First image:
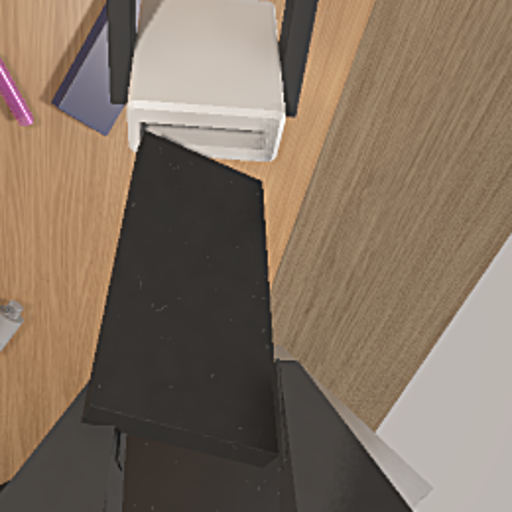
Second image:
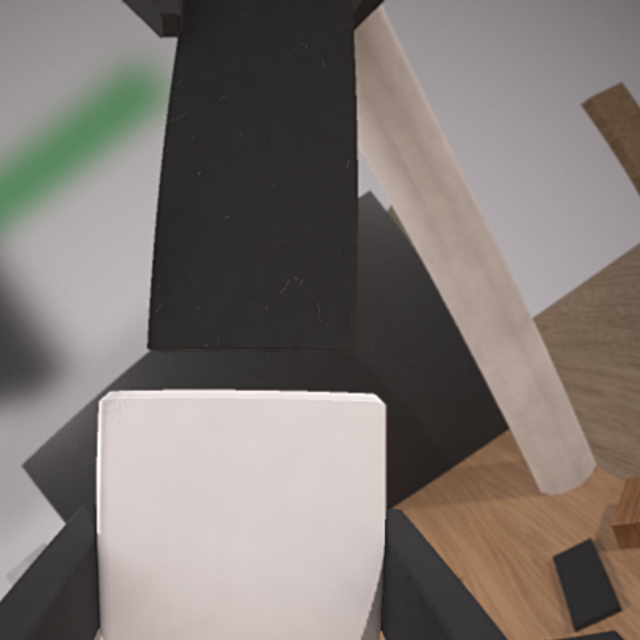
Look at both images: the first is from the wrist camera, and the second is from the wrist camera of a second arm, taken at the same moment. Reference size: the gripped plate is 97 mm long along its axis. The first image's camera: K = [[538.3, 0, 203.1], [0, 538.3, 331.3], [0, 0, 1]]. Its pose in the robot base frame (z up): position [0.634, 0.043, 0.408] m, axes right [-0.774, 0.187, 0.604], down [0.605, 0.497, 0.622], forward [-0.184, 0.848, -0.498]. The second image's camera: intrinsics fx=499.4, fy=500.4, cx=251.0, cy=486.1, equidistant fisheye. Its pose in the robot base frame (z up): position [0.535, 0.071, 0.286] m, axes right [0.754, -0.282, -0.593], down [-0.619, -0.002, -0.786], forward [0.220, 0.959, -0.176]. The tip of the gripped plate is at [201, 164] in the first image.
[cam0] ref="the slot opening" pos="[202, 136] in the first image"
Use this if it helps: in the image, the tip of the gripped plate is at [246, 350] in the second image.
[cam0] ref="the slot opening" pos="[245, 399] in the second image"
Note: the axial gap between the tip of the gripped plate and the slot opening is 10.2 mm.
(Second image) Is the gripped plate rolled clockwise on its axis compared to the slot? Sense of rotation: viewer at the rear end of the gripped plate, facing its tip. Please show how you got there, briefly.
Across its tip, its midline runs from [155, 351] to [352, 352]
Matched to the slot, that would run from [142, 347] to [350, 356]
So it's rolled about 20° clockwise
So: Yes
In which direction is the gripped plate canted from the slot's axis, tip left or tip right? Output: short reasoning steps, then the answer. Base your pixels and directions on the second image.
Tip at [246, 350]
50 mm back along its center line: [258, 124]
If it were straight, that would be at [249, 144]
The difference has a component of 7.9 px right
At about 4.64 px/mm, that's 7.9 / 4.64 = 1.7 mm
Its rear end leans asin(1.7 / 50) = 2° that way, so its tip points left
So: Left
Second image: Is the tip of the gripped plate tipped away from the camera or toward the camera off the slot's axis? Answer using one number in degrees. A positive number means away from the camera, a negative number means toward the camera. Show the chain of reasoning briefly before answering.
Tip at [246, 350]
50 mm back along its center line: [258, 124]
If it were straight, that would be at [249, 144]
The difference has a component of 23.0 px toward the camera
At about 2.77 px/mm, that's 23.0 / 2.77 = 8.3 mm
Its rear end leans asin(8.3 / 50) = 10° that way, so its tip points away from the camera
So: +10
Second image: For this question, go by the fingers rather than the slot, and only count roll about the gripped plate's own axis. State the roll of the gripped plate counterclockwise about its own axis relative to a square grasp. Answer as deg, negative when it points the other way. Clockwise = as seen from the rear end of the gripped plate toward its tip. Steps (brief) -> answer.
Across its tip, its midline runs from [155, 351] to [352, 352]
Square in the fingers, that would run from [141, 346] to [348, 357]
So it's rolled about 25° clockwise
So: -25
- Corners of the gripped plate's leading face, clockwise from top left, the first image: [144, 129], [262, 180], [252, 196], [137, 148]
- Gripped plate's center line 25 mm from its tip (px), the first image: [198, 214]
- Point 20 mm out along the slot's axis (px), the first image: [201, 181]
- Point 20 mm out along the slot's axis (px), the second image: [247, 298]
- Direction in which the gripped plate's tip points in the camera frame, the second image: [-0.05, 0.99, 0.17]
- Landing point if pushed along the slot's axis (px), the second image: [246, 401]
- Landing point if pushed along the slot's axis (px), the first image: [201, 142]
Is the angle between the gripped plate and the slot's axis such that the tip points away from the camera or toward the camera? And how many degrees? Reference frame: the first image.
10 degrees away
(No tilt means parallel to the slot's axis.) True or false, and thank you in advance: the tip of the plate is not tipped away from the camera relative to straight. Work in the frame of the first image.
False
